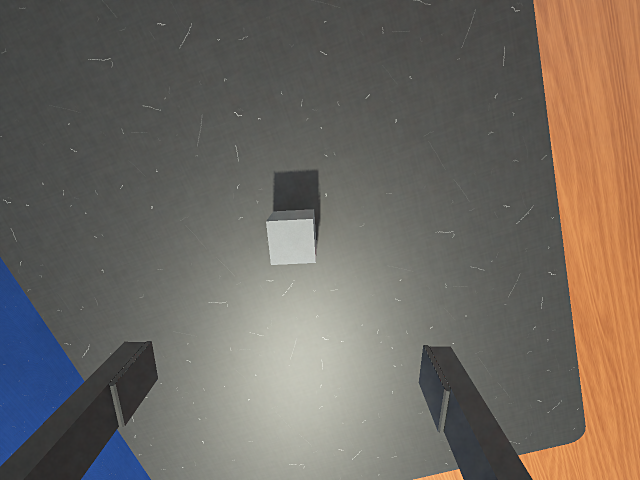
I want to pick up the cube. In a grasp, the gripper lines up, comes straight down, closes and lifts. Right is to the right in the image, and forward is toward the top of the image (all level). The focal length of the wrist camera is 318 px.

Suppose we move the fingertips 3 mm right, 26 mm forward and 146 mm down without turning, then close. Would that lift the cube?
No

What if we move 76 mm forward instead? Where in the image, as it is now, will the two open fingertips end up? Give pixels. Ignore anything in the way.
(104, 79) and (451, 82)

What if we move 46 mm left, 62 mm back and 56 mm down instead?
(140, 388) and (289, 390)
